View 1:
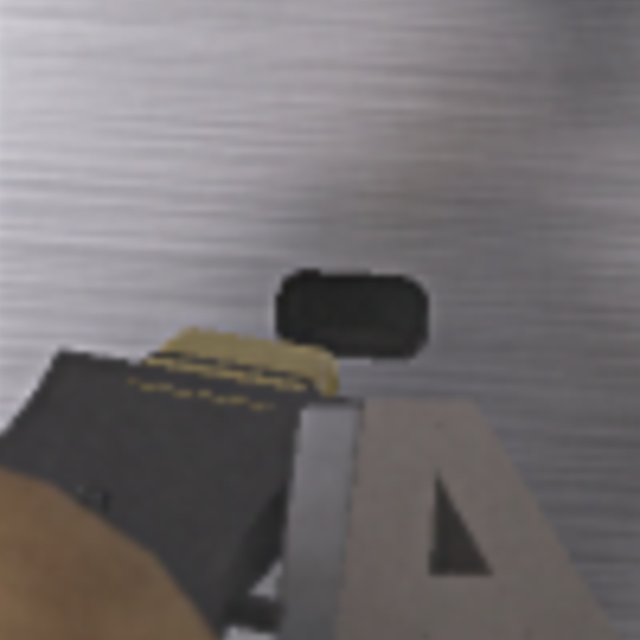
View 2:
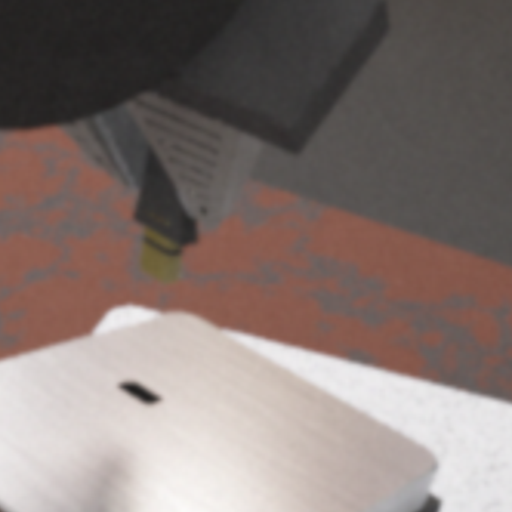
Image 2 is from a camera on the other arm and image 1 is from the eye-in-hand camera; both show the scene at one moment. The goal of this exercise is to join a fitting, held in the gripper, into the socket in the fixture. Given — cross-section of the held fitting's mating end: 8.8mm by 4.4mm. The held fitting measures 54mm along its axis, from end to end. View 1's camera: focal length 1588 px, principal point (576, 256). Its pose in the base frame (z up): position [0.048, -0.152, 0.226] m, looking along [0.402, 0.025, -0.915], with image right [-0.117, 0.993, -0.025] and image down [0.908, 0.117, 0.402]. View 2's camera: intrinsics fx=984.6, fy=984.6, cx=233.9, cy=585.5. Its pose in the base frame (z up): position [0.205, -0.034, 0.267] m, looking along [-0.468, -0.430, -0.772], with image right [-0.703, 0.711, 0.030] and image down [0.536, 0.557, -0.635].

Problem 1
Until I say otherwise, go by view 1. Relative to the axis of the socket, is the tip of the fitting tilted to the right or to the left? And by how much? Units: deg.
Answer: Right, 1.4 degrees
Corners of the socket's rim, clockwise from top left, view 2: (114, 385), (132, 379), (165, 399), (147, 406)
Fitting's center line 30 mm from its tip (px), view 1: (44, 598)
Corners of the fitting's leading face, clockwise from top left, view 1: (179, 324), (340, 352), (328, 428), (169, 400)
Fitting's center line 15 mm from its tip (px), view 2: (168, 199)
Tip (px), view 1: (254, 376)
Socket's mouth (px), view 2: (139, 392)
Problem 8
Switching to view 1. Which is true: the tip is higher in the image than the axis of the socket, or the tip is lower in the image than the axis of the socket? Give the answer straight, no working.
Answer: Higher
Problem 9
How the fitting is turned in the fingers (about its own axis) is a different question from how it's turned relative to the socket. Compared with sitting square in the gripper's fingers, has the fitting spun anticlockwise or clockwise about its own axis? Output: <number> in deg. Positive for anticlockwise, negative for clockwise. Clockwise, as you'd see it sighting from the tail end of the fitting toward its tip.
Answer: -9.7
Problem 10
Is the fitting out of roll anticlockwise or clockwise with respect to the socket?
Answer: Clockwise
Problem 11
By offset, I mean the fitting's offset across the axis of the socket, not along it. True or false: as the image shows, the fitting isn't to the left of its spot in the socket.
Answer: False
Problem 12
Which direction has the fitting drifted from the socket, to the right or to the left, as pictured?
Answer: It has drifted to the left.
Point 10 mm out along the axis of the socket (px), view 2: (146, 350)
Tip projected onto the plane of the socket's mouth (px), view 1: (334, 289)
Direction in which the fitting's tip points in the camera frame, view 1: [0.03, -0.17, 0.98]
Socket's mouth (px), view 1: (352, 315)
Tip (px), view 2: (159, 274)
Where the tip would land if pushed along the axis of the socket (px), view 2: (141, 387)
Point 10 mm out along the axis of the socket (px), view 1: (328, 346)
